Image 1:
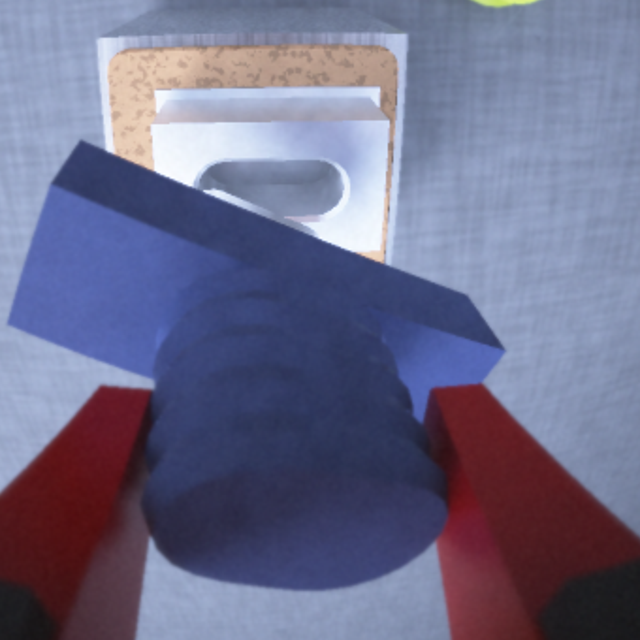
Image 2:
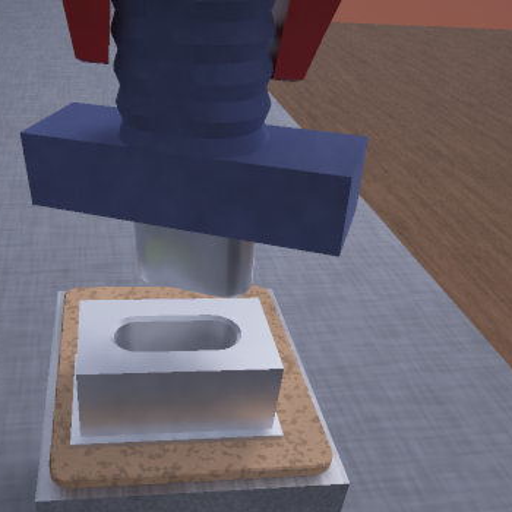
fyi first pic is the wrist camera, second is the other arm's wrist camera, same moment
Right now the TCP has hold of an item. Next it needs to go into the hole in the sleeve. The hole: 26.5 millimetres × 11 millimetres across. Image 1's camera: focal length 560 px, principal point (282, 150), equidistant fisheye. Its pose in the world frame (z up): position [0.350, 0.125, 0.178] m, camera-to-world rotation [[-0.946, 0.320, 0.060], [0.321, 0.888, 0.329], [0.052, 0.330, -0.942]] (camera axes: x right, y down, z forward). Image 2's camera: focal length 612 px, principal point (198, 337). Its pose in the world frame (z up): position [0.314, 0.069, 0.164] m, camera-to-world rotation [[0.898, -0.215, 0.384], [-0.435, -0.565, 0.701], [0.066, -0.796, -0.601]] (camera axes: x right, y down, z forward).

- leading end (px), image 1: (254, 231)
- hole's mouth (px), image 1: (271, 191)
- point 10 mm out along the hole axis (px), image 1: (273, 215)
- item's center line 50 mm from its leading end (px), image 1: (298, 495)
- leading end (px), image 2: (193, 279)
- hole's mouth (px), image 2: (176, 332)
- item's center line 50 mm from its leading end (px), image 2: (192, 4)
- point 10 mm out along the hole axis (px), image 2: (178, 293)
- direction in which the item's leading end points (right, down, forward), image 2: [0.00, 0.80, 0.61]
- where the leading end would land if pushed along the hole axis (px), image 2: (190, 327)
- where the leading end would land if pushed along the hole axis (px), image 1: (253, 199)
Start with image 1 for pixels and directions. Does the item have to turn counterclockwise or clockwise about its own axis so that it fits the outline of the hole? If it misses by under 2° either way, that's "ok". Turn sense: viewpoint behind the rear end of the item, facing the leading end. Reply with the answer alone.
counterclockwise
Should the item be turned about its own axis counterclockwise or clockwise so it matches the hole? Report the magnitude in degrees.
counterclockwise, 26.9°
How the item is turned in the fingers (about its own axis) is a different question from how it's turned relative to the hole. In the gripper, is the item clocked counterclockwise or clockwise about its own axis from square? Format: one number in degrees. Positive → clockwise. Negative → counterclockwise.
26.9
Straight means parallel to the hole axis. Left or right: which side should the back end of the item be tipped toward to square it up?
Left
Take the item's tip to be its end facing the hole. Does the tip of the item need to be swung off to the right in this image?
Yes.
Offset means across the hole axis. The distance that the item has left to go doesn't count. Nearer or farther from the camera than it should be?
farther
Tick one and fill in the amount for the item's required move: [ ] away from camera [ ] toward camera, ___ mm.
Toward camera, 1 mm
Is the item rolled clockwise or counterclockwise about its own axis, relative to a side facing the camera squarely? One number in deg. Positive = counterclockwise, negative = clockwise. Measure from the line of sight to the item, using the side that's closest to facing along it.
-33.4
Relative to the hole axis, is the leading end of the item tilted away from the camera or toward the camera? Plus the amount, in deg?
toward, 0.3°
